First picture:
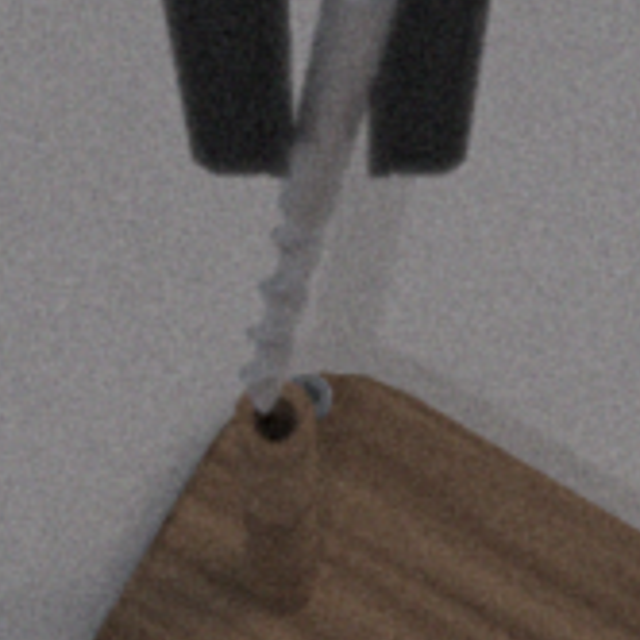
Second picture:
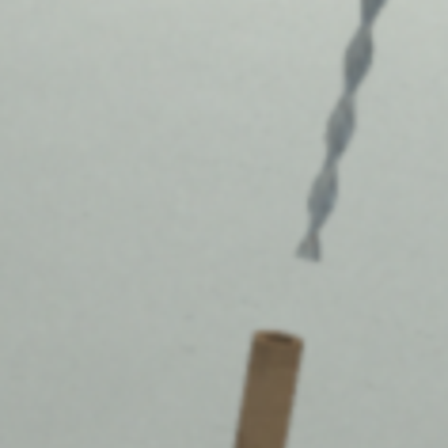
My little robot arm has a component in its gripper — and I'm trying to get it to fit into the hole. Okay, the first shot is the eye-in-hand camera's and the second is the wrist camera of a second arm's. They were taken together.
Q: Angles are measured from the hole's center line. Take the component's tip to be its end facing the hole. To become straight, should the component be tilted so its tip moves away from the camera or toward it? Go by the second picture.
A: It should be tilted so its tip moves away from the camera.
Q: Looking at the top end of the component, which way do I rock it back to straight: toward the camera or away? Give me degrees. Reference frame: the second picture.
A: Toward the camera, 5°
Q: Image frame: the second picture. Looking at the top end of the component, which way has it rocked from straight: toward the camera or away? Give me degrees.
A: Away from the camera, 5°
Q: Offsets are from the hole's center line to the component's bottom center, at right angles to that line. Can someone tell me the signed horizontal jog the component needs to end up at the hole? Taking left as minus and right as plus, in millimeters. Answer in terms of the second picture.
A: -1.6 mm
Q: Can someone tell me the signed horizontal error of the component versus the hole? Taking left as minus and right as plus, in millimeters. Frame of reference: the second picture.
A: +1.6 mm
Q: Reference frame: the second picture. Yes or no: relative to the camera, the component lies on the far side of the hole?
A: No
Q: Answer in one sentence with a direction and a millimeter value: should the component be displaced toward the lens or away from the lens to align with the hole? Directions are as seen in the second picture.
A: It should be displaced 1.3 mm away from the lens.
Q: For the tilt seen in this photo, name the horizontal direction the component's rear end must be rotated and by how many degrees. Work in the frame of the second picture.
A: Left, 4°
